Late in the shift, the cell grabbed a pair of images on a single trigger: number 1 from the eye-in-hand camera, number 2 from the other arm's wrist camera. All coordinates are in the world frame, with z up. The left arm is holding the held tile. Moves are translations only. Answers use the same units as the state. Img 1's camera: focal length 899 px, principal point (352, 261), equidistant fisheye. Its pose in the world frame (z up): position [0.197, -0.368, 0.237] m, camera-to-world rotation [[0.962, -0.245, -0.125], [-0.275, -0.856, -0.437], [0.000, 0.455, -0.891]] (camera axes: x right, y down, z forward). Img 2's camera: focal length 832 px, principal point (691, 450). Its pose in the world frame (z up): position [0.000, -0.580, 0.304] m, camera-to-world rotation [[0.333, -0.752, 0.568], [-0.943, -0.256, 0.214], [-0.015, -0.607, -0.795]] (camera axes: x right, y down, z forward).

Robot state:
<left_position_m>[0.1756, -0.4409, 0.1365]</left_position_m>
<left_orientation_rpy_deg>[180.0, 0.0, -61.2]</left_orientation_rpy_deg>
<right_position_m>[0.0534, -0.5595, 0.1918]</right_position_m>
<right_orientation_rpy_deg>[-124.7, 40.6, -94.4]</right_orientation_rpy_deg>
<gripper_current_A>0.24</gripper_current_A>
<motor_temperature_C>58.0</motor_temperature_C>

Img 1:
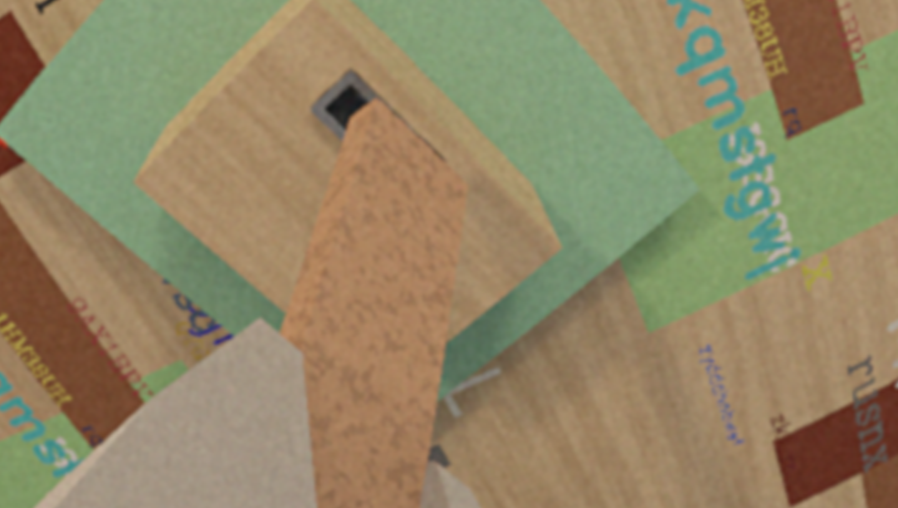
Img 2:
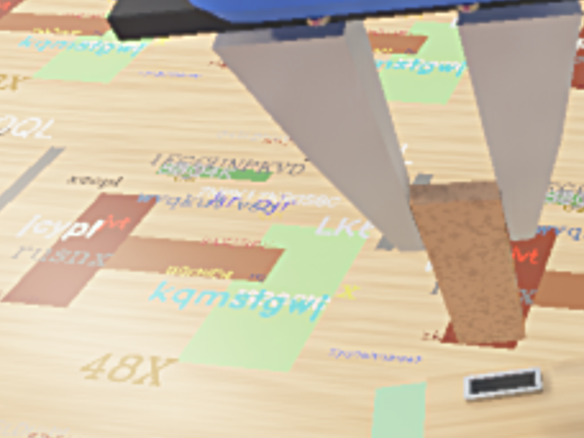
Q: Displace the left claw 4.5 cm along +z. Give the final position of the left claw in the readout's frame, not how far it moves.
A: [0.1756, -0.4409, 0.1815]
